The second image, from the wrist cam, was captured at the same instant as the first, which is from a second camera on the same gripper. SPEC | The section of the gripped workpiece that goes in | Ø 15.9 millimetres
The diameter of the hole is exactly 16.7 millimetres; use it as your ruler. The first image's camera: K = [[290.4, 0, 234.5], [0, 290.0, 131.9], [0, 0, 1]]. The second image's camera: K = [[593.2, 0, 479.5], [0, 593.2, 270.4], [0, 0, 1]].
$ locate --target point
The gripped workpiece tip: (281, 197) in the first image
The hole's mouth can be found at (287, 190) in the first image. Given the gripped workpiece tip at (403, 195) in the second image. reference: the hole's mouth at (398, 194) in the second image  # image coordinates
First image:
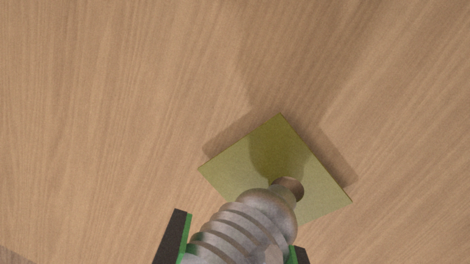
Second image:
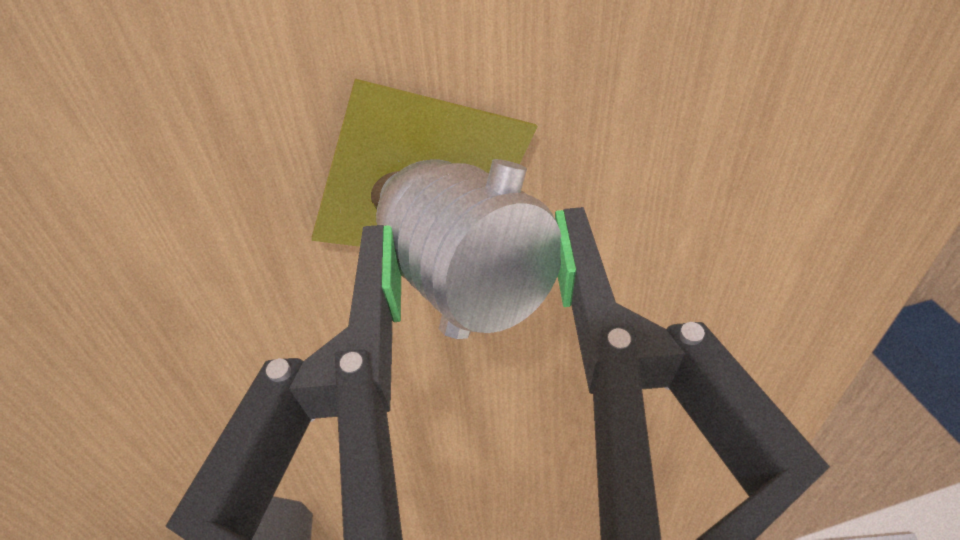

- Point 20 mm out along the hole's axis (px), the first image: (282, 218)
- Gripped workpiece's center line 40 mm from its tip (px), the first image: (234, 258)
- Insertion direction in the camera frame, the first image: [0.25, -0.44, 0.86]
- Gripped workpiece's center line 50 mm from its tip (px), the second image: (495, 261)
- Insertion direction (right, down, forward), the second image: [-0.27, -0.67, 0.69]
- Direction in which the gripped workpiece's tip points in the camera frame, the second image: [-0.53, -0.41, 0.74]
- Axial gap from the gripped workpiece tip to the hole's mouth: 4.0 mm
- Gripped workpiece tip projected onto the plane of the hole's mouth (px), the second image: (401, 187)
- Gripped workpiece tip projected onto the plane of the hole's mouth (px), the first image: (282, 192)

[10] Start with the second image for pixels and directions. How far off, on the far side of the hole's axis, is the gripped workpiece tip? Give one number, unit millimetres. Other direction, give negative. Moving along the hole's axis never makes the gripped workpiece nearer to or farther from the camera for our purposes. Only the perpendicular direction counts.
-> -2.0

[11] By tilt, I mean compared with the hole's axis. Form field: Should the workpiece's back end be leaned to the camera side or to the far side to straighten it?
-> The back end should be leaned 11° to the far side.

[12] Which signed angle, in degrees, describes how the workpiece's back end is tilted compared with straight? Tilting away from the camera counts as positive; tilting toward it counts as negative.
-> -11°

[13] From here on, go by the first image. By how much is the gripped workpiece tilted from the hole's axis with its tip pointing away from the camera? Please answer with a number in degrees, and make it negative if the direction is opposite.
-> -6

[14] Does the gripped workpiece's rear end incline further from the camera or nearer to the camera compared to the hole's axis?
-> Further
